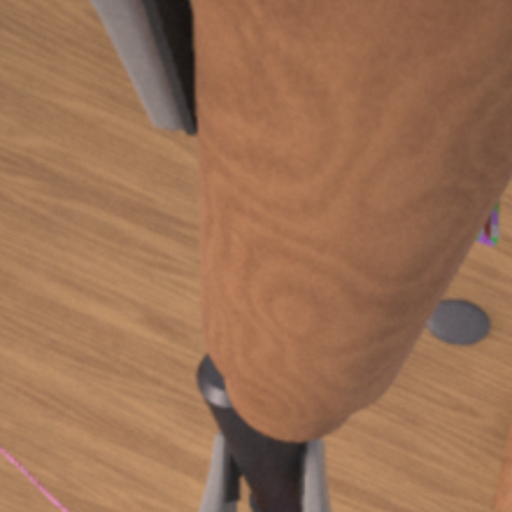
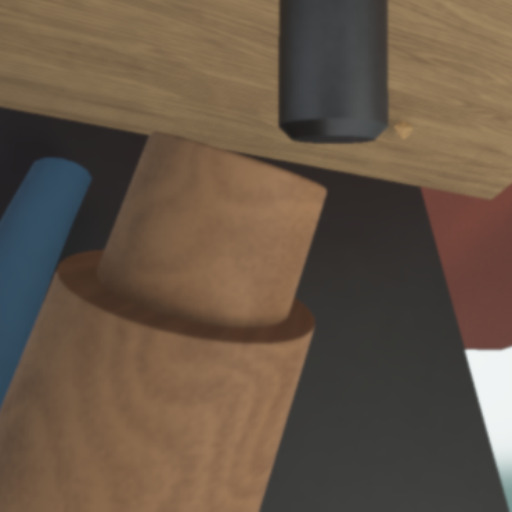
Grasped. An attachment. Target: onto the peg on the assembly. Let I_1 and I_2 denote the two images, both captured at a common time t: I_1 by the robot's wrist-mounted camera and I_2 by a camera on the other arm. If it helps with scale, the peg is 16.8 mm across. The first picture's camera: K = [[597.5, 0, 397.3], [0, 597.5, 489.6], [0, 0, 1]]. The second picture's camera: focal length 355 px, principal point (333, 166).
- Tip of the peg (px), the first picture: (237, 365)
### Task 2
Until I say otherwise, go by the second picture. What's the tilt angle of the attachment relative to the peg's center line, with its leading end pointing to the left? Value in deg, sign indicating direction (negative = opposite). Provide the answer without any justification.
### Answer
-18
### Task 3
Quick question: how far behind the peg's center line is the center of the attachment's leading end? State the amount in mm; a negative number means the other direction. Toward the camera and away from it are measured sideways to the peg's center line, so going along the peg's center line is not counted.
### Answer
-4.5
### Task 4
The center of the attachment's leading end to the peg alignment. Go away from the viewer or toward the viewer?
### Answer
Away
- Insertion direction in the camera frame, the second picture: [0.00, -1.00, 0.03]
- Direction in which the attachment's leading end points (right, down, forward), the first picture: [-0.28, 0.32, 0.90]
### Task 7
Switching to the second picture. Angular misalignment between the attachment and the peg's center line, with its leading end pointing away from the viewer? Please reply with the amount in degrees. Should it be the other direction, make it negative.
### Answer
4
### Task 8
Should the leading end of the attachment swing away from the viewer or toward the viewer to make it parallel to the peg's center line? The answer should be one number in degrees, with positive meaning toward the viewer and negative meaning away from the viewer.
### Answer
4
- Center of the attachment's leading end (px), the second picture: (244, 163)
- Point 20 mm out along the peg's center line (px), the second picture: (333, 271)
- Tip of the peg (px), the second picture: (333, 140)
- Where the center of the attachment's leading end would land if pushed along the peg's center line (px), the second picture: (244, 135)
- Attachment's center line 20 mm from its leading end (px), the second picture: (193, 309)
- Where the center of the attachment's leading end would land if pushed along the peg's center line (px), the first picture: (296, 393)
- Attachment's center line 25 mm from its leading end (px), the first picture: (315, 296)
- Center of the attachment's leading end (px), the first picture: (293, 381)
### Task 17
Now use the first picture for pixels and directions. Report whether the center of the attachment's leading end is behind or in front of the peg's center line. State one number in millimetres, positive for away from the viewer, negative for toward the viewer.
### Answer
-10.3
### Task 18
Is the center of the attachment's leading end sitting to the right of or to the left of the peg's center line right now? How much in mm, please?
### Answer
8.9 mm right
